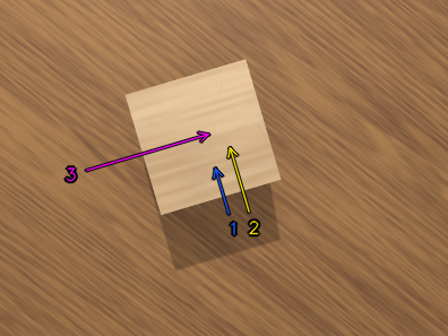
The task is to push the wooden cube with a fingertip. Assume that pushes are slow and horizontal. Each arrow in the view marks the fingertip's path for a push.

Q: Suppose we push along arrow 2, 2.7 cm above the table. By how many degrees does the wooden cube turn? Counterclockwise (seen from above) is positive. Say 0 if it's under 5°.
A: 8
